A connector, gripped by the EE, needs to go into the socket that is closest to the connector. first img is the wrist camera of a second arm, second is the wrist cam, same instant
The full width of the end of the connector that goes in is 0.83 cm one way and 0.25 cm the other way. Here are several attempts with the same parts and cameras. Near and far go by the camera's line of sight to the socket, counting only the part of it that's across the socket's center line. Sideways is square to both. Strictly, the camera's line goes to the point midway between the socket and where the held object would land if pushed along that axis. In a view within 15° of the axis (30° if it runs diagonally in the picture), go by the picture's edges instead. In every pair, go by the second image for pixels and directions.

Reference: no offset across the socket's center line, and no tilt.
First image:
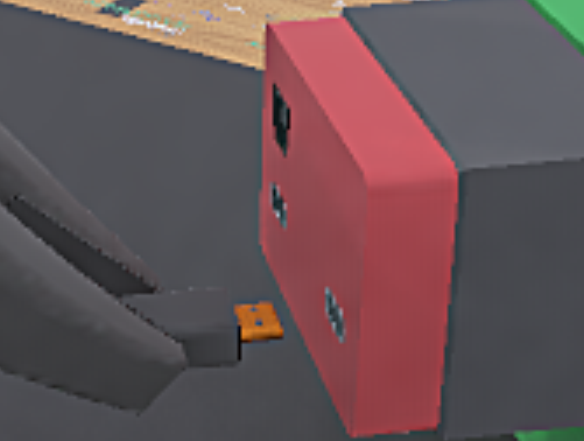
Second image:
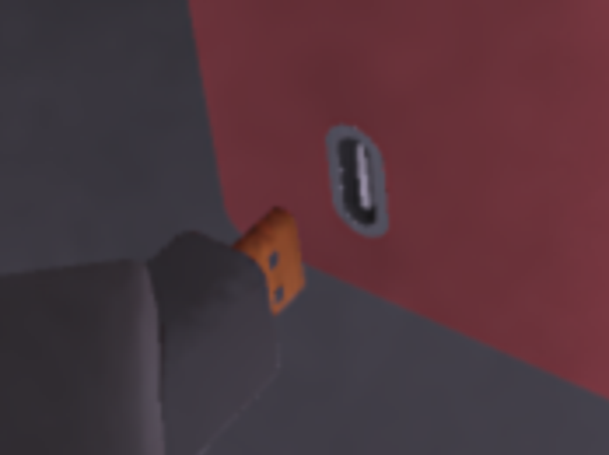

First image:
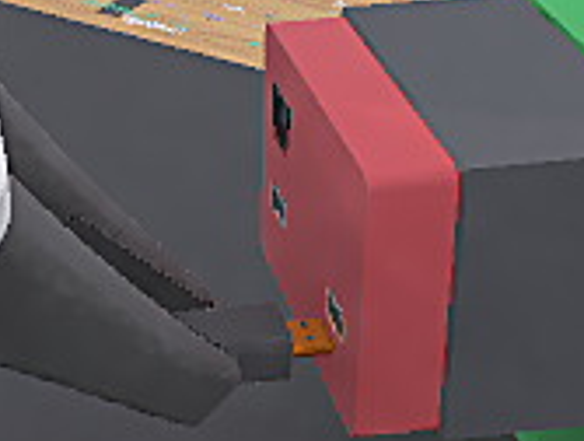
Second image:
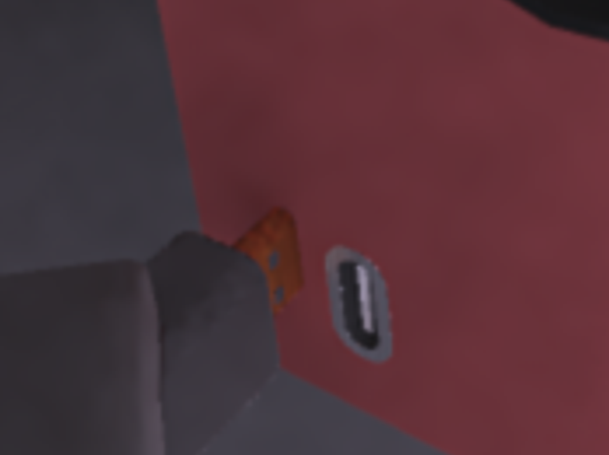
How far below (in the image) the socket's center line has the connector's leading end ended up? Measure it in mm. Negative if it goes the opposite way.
-6.9
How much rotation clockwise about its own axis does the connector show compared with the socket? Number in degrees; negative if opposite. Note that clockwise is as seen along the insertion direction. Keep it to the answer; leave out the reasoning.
0
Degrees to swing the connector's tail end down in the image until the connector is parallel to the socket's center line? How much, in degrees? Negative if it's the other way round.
0
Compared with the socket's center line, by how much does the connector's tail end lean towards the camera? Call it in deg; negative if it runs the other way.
0
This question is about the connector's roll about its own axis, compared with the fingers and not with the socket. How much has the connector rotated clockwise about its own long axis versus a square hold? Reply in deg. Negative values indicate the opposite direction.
0
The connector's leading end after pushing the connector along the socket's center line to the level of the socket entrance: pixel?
[290, 245]
